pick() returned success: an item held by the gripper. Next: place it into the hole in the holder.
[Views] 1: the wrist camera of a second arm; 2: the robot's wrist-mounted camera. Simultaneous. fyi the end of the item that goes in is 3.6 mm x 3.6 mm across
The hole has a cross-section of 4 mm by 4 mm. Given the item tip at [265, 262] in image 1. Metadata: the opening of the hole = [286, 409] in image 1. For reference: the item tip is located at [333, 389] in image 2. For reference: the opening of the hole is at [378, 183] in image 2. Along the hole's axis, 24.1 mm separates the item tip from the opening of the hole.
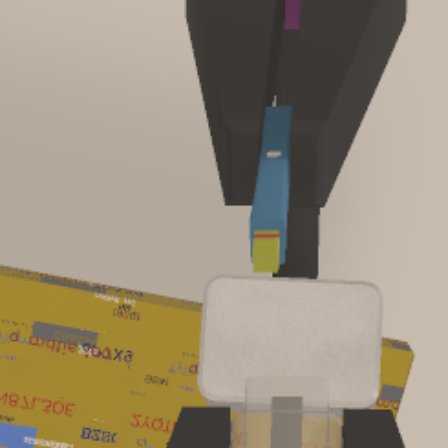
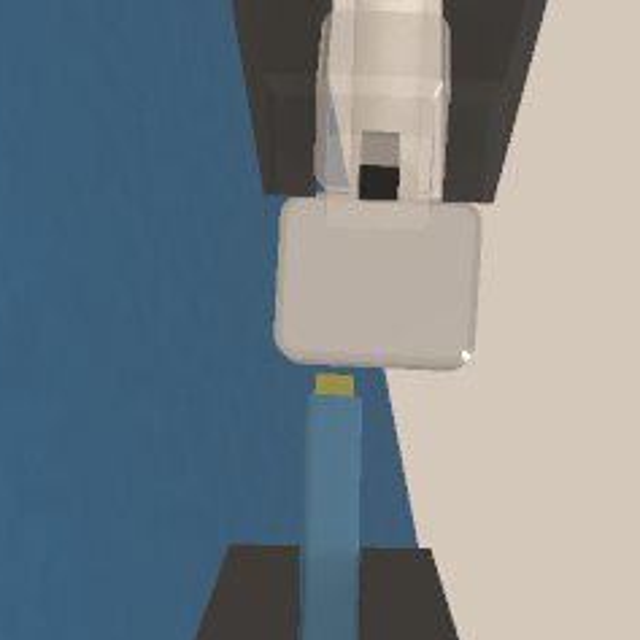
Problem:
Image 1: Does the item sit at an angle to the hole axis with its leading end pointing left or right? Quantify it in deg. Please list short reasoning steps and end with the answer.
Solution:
Leading end at [265, 262]
50 mm back along its center line: [279, 130]
If it were straight, that would be at [271, 107]
The difference has a component of 8.3 px right
At about 5.76 px/mm, that's 8.3 / 5.76 = 1.4 mm
Its tail end leans asin(1.4 / 50) = 2° that way, so its leading end points left
=> left, 2 deg

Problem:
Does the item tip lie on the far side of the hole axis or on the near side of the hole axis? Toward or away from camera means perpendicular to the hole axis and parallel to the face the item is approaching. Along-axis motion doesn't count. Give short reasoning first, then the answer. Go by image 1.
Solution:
Leading end at [265, 262], hole at [286, 409]
Gap along the axis ≈ 24.1 mm
Pushed straight in, it lands at [261, 362]
Its miss has a component of 46.3 px to the near side
Scale that way ≈ 6.13 px/mm
Offset = 46.3 / 6.13 = 7.6 mm
=> near side

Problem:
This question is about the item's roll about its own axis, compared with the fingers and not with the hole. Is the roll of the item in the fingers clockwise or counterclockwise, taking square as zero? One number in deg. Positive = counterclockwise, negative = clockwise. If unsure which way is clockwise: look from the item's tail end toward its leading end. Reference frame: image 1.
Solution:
-3

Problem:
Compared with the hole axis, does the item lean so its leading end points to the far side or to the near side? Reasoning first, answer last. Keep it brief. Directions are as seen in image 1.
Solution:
Leading end at [265, 262]
50 mm back along its center line: [279, 130]
If it were straight, that would be at [271, 107]
The difference has a component of 22.9 px to the far side
At about 5.39 px/mm, that's 22.9 / 5.39 = 4.2 mm
Its tail end leans asin(4.2 / 50) = 5° that way, so its leading end points to the near side
=> near side
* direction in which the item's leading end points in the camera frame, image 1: [-0.05, 0.58, -0.81]
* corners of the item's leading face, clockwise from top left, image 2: [316, 372], [353, 374], [350, 405], [314, 403]
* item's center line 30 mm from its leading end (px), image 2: [329, 587]
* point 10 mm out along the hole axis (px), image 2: [376, 239]
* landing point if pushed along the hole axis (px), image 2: [343, 245]

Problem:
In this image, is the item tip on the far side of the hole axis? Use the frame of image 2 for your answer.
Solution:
yes

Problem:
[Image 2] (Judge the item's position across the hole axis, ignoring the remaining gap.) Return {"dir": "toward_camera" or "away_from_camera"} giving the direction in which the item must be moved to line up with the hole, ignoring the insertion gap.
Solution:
{"dir": "toward_camera"}
